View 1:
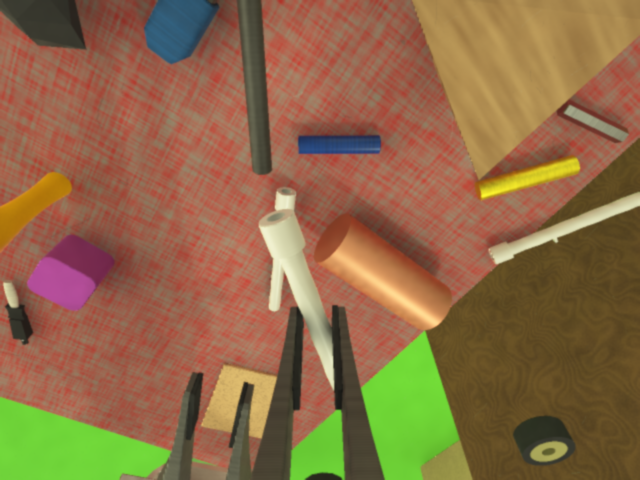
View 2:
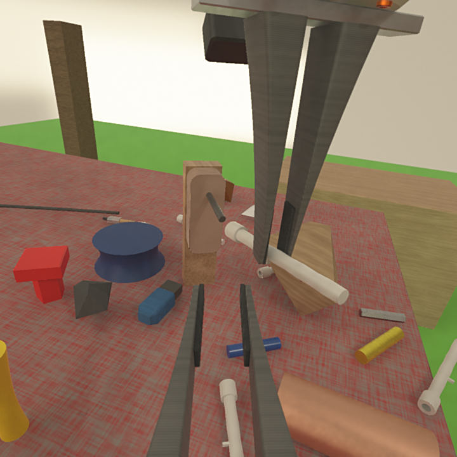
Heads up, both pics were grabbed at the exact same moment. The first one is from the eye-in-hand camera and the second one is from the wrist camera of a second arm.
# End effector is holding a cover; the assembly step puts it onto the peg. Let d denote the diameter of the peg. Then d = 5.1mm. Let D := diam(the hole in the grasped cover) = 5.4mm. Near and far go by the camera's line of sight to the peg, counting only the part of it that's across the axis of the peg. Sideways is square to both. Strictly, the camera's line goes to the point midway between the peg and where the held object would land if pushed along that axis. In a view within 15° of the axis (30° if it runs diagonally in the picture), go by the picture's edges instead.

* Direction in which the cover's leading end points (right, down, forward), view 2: [-0.54, -0.33, 0.77]
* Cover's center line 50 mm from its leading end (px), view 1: (327, 349)
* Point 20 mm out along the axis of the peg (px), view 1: (267, 237)
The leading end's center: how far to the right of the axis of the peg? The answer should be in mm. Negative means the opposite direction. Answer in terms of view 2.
2.2
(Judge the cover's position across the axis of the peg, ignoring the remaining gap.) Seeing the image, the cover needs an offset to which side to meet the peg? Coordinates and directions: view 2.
The left
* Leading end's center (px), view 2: (231, 229)
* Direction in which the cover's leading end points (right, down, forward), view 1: [-0.29, -0.86, -0.42]
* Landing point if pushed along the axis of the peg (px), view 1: (272, 171)
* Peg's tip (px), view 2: (222, 219)
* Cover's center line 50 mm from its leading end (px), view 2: (286, 262)
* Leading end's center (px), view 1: (275, 216)
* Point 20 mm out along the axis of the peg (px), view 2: (230, 234)
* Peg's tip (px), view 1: (262, 172)
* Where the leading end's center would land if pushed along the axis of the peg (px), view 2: (226, 219)
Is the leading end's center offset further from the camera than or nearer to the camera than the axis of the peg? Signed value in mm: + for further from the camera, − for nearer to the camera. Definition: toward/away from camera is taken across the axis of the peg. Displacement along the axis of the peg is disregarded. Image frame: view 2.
1.6
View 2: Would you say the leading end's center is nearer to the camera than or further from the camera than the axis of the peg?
Further
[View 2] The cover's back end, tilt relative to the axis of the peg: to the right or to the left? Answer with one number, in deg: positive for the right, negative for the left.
18
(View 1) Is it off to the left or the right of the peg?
right
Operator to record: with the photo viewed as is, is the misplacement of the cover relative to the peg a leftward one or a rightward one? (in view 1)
Rightward
